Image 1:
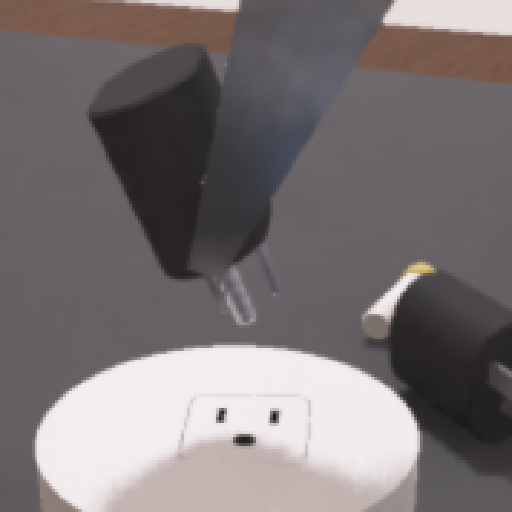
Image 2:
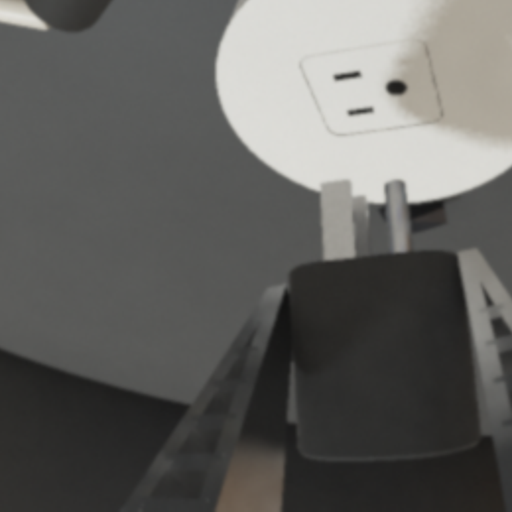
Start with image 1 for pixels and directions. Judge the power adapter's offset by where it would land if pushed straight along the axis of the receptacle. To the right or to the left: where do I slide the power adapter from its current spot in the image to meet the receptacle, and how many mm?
To the left, 1.3 mm
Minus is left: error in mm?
1.3 mm
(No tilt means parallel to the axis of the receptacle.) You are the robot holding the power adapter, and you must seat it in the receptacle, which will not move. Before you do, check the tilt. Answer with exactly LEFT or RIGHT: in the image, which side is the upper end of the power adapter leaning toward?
LEFT
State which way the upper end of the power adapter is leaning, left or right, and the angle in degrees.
Left, 22 degrees
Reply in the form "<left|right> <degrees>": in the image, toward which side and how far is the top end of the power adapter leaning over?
left 22
